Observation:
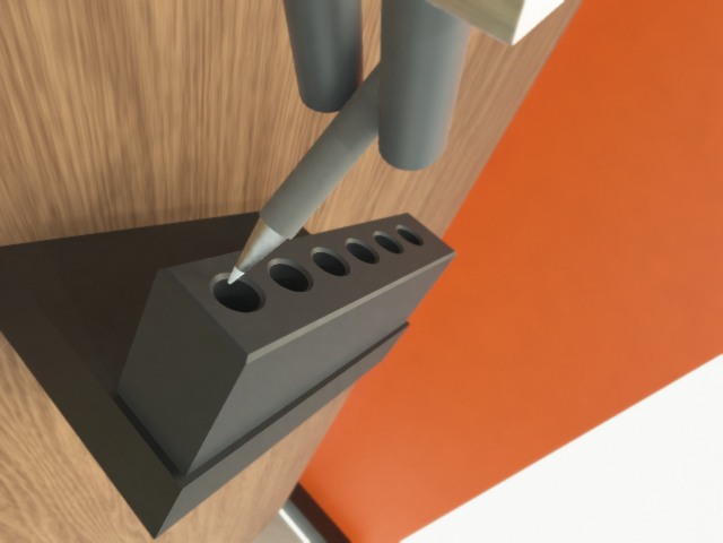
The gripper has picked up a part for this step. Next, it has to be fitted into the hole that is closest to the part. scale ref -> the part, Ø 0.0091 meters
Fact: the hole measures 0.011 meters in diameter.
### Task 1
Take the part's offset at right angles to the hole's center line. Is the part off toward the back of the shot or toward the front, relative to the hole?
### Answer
Toward the back
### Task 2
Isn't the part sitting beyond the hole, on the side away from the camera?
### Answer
Yes
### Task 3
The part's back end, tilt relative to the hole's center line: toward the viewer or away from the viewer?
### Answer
Away
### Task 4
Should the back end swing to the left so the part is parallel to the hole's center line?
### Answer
Yes
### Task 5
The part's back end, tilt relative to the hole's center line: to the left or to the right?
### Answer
Right
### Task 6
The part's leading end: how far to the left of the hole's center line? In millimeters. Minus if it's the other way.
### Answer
2.8
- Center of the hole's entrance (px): (238, 291)
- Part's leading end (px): (229, 282)
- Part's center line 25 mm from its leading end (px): (296, 200)
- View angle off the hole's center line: 52 degrees
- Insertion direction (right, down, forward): [-0.48, 0.74, 0.47]
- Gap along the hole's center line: 0.3 mm
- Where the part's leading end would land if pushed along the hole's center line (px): (228, 283)
